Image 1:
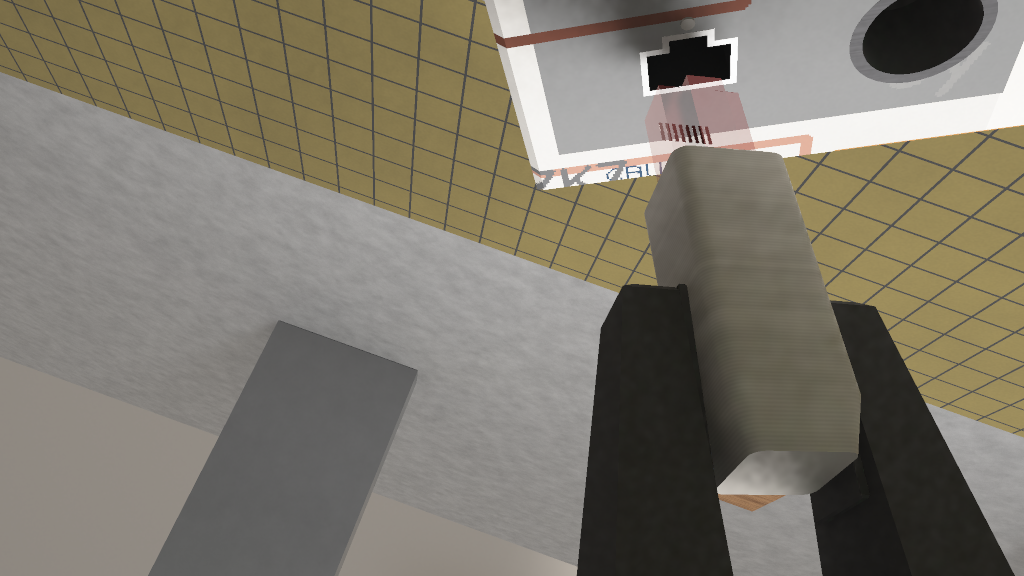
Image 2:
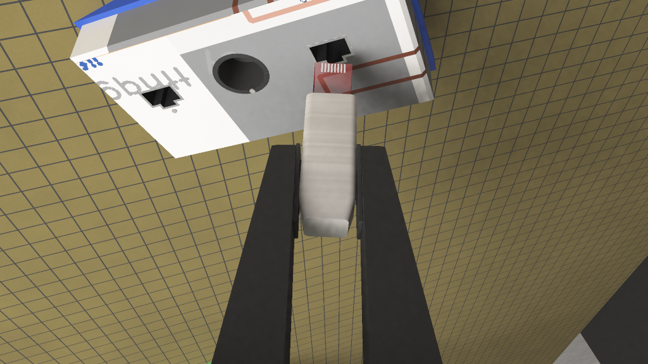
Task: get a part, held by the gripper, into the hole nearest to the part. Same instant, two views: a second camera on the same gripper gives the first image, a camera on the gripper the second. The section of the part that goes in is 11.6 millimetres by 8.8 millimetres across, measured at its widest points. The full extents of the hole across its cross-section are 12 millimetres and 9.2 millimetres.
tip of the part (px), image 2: (333,69)
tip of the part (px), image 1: (690,105)
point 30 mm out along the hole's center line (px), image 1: (718,232)
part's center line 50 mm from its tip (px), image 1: (773,430)
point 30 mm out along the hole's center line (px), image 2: (330,122)
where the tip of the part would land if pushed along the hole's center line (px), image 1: (683,64)
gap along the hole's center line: 8 mm
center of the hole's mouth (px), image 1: (689,67)
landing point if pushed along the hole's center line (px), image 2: (333,51)
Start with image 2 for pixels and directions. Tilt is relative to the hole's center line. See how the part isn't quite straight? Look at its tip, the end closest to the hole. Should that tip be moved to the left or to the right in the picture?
Left
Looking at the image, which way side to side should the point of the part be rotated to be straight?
Left
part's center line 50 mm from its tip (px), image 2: (326,211)
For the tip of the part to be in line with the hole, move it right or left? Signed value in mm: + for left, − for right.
1
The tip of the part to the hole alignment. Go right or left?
left
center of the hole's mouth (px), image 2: (330,50)
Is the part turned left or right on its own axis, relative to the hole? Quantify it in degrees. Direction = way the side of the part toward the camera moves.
right, 21 degrees
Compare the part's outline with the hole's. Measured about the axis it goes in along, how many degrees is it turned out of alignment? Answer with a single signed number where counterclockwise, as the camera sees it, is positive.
-21 degrees
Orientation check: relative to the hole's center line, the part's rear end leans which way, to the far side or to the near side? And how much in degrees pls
far side, 3 degrees
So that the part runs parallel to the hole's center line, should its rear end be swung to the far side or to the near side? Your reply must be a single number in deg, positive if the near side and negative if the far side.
3
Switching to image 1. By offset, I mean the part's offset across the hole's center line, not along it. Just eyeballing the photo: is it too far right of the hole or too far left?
It's too far left.
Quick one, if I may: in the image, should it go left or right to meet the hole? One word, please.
right
